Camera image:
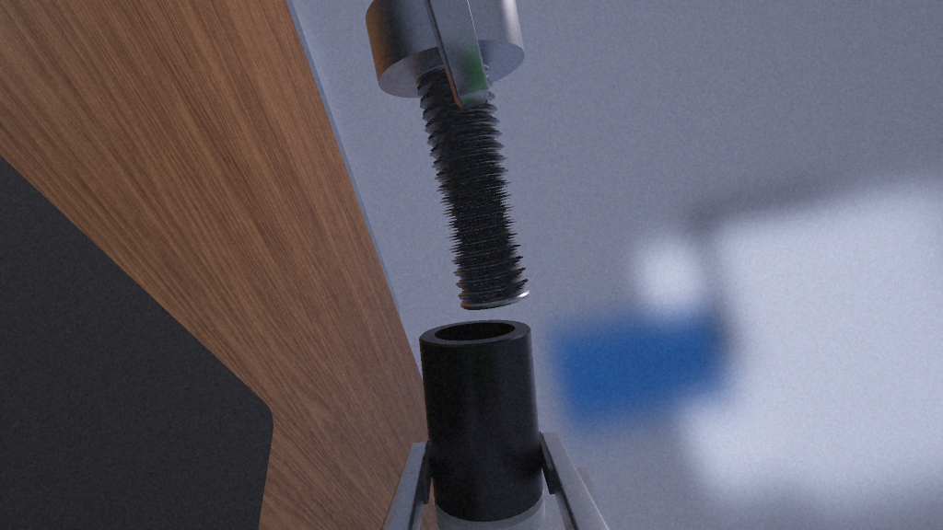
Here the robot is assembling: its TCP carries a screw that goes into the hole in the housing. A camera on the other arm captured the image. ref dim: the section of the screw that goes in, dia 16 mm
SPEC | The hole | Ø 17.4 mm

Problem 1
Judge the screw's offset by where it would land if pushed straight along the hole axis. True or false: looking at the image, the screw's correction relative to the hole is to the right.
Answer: False

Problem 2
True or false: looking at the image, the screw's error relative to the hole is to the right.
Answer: True

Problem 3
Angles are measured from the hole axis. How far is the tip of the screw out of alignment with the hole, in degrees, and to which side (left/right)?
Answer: 6 degrees, right

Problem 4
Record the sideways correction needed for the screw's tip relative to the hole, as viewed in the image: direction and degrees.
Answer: Left, 6°

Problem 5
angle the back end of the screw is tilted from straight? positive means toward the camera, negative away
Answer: +2°

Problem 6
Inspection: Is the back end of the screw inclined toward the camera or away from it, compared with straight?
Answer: The back end is inclined 2° toward the camera.
